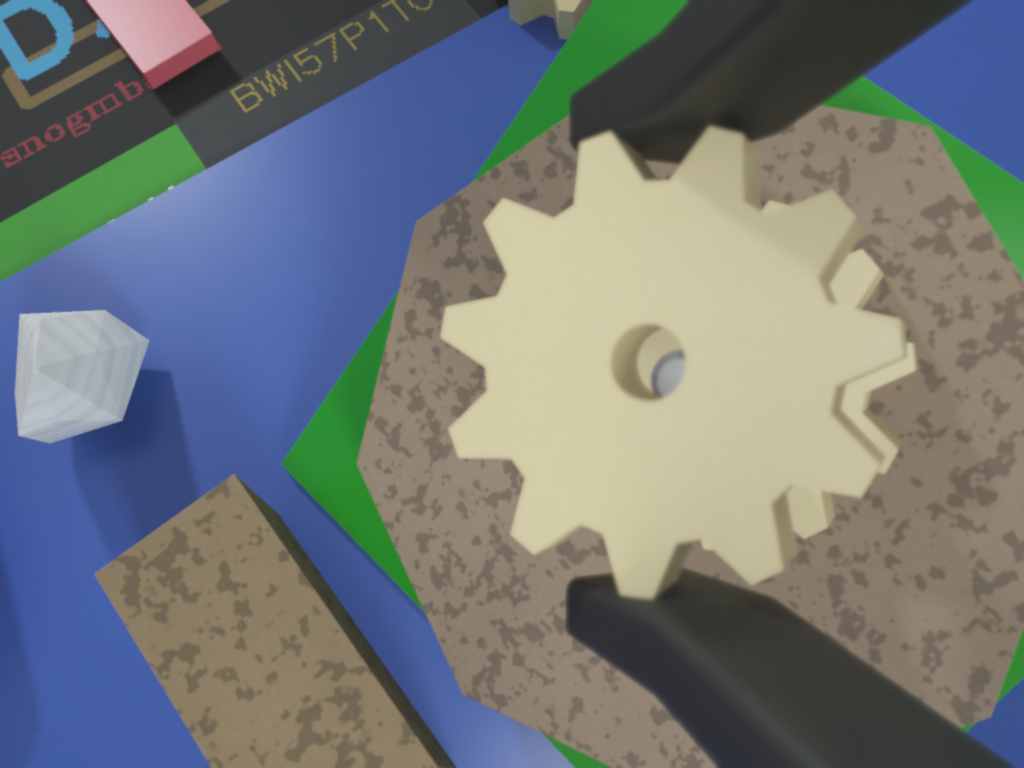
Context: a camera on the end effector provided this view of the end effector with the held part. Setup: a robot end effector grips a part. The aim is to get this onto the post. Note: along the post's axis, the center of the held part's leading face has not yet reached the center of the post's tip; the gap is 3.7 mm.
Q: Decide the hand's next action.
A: Shift the part 2.2 mm down in the image. Then slide it straight on.

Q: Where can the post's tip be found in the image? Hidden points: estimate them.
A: [678, 381]

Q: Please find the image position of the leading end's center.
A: [672, 363]

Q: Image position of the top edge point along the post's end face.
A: [679, 358]

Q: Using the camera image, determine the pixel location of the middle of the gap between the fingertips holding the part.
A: [630, 365]

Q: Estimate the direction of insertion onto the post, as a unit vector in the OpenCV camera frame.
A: [0.41, -0.03, 0.91]

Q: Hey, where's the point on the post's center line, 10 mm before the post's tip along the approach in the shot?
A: [656, 384]

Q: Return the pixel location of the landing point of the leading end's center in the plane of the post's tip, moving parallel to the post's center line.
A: [680, 362]
